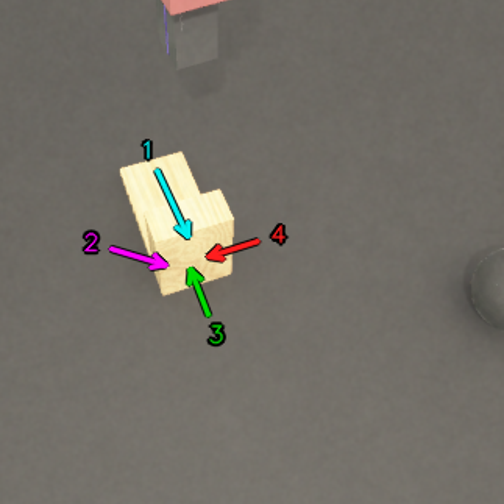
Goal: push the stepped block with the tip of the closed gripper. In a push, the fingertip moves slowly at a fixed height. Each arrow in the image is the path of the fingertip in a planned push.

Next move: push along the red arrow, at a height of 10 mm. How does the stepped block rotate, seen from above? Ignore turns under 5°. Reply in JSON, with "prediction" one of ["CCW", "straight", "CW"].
{"prediction": "CW"}
